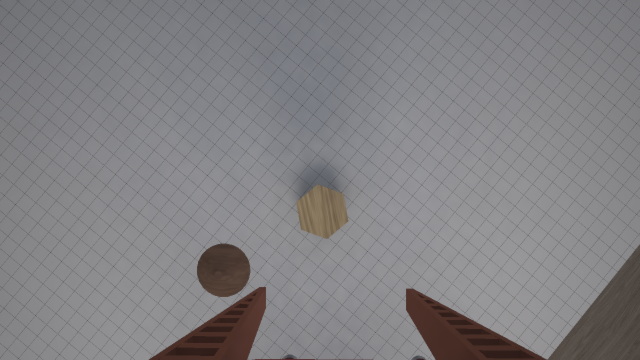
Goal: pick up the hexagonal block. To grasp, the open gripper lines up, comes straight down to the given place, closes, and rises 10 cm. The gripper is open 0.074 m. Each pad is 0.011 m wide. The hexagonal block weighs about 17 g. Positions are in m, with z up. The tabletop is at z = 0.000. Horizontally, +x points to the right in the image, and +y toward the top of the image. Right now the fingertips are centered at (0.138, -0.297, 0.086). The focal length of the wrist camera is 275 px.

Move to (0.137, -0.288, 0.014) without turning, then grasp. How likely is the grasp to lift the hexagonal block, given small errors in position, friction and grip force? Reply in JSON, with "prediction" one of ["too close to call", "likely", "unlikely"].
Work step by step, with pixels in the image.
Open fingertips: (281, 248) and (375, 249)
Their height above the table: 0.014 m
Way in: clear.
Between the pads: nothing. They close 0.005 m to the side of it.
Answer: {"prediction": "unlikely"}
